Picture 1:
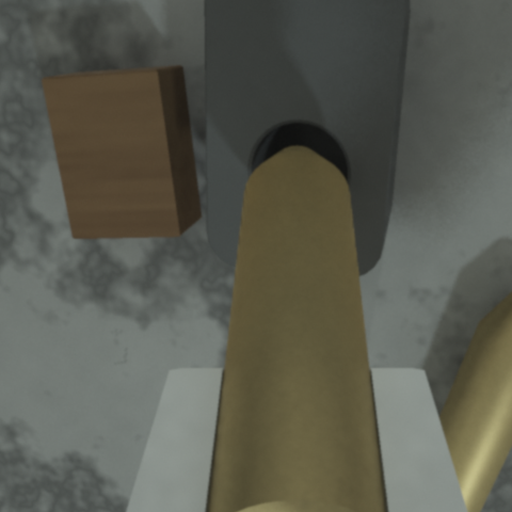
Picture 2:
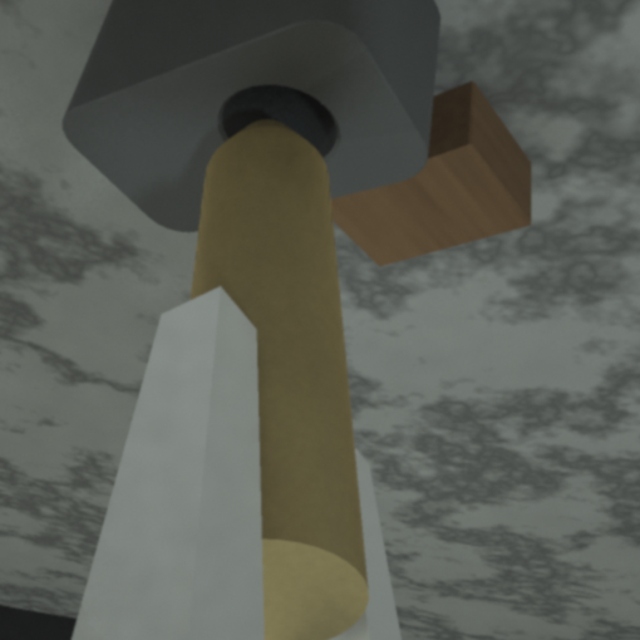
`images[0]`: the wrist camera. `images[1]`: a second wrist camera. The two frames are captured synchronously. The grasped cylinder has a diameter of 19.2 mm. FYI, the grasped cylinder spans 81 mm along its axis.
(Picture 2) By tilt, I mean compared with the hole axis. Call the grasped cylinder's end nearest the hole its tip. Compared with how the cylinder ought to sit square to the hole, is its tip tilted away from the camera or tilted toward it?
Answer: Away from the camera
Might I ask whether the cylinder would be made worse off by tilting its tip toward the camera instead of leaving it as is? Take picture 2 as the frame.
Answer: No
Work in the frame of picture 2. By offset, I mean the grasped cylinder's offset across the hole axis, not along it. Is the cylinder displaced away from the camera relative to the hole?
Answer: Yes
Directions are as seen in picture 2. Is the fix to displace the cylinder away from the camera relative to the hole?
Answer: No
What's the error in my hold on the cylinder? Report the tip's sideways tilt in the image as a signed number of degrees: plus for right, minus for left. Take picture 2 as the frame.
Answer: -6°
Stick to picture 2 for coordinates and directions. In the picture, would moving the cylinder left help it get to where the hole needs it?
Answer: No
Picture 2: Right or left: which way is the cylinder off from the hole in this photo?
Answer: It's off to the left.
